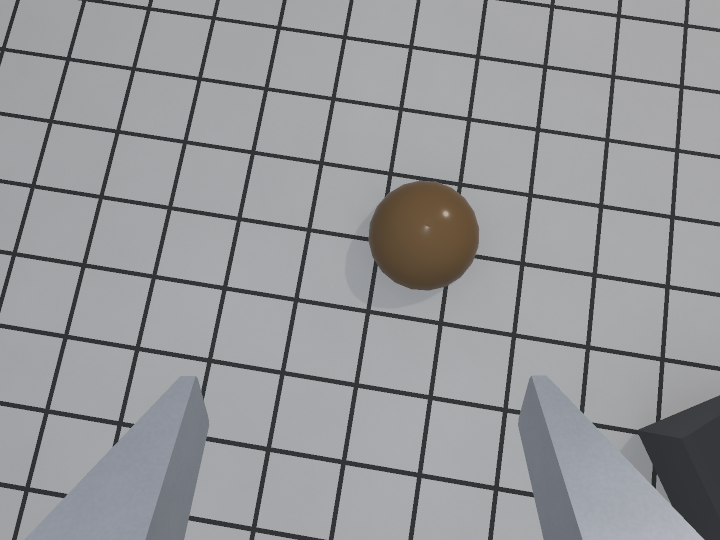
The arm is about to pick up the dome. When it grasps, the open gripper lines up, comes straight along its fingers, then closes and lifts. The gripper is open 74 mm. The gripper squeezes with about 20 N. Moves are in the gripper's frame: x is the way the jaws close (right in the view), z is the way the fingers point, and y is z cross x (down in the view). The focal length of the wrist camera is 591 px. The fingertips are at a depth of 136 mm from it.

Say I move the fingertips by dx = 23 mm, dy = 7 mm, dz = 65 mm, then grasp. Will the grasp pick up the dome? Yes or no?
No

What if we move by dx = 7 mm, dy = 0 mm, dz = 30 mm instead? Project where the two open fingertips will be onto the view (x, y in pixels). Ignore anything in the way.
(252, 309) and (526, 309)

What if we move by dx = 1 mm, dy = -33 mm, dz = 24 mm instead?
(203, 221) and (530, 220)
